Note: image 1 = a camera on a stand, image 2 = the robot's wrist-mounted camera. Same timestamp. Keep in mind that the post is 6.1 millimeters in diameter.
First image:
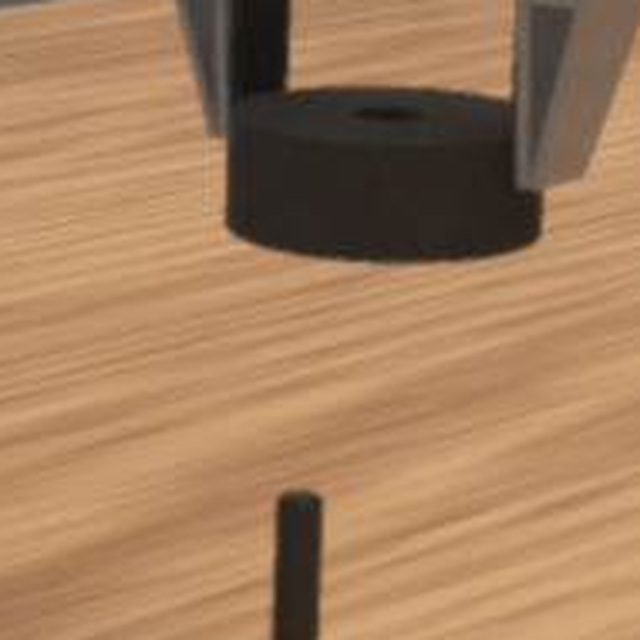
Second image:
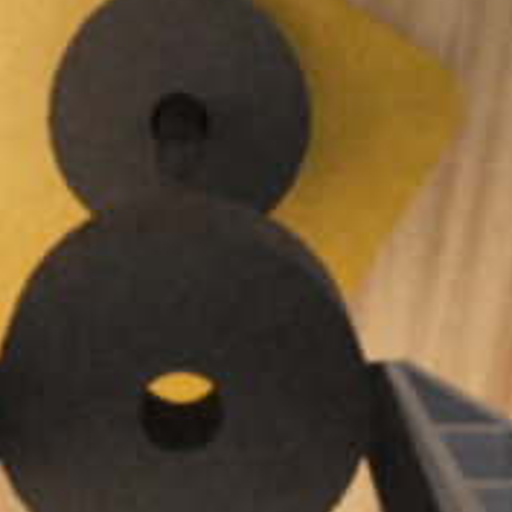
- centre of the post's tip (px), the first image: [300, 494]
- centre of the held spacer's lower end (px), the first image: [382, 229]
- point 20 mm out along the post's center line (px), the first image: [305, 338]
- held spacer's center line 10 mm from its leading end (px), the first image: [385, 150]
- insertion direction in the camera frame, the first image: [-0.01, 0.95, 0.32]
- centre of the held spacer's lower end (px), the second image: [180, 364]
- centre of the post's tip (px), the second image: [179, 164]
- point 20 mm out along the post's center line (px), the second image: [180, 201]
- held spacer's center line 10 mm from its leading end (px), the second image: [181, 397]
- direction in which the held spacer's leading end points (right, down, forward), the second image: [-0.02, -0.37, 0.93]
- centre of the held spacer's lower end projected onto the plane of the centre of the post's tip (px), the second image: [180, 284]
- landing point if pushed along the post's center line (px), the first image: [372, 467]
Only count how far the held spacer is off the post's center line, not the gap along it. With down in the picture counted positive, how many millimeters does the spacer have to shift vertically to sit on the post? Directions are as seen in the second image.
-16 mm
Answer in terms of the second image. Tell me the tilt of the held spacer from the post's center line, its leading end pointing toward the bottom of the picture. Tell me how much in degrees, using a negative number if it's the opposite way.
0
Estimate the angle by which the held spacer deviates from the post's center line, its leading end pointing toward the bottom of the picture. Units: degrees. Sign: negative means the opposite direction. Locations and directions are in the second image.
0
